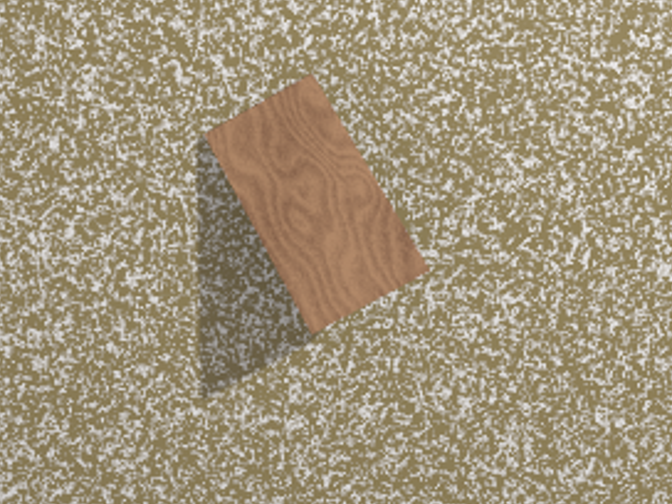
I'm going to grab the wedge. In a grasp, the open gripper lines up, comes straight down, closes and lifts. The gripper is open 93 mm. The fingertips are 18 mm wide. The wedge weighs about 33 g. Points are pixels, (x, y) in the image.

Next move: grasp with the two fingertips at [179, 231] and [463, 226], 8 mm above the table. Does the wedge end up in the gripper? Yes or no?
Yes
